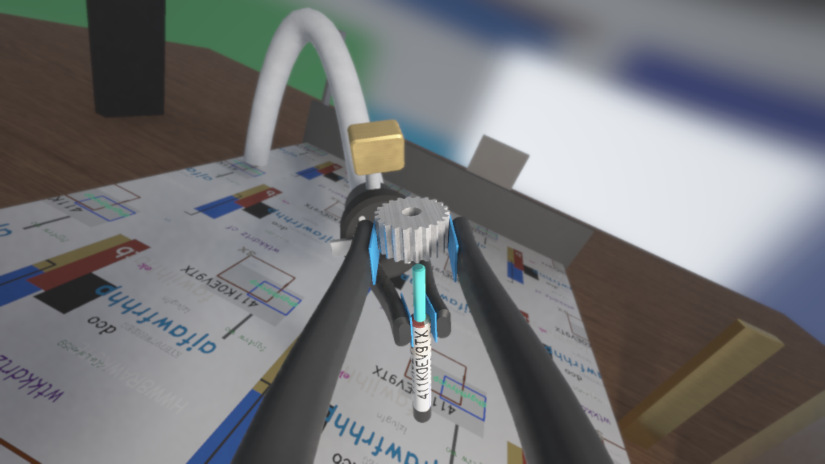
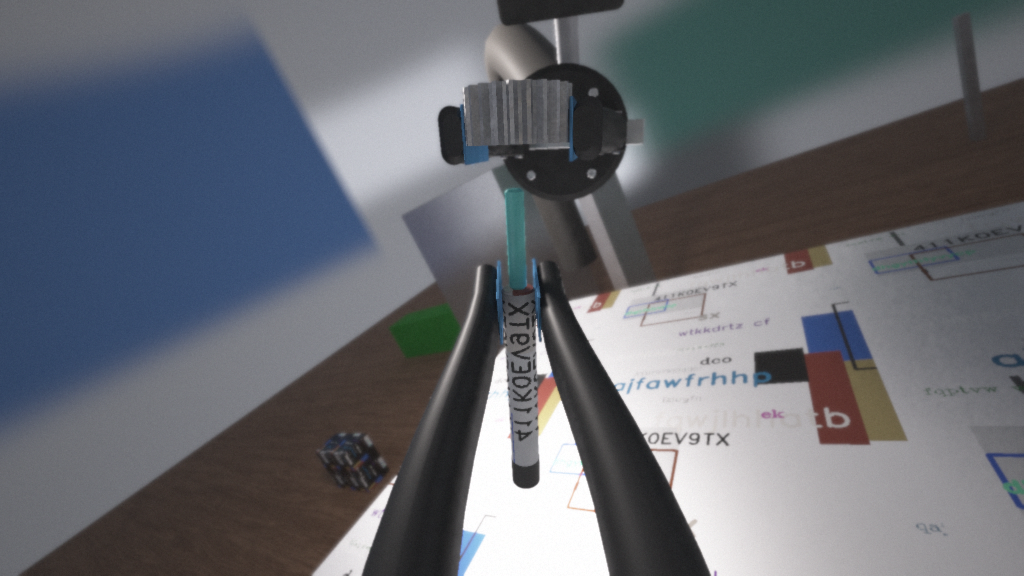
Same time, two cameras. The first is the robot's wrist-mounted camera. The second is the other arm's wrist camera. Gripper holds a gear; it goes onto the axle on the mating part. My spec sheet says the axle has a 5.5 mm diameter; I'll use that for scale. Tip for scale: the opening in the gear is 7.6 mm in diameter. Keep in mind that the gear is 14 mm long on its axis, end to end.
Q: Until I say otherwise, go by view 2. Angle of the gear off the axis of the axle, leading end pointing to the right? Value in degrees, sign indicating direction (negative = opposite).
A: 0
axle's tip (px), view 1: (418, 266)
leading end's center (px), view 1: (413, 242)
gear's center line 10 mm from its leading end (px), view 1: (412, 220)
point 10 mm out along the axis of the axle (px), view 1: (417, 246)
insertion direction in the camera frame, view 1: [0.03, 0.87, 0.49]
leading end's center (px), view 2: (518, 144)
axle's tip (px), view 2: (514, 188)
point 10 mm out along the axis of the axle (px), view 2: (512, 151)
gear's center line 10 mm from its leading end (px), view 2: (517, 104)
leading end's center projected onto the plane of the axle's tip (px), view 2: (520, 188)
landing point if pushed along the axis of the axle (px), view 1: (414, 266)
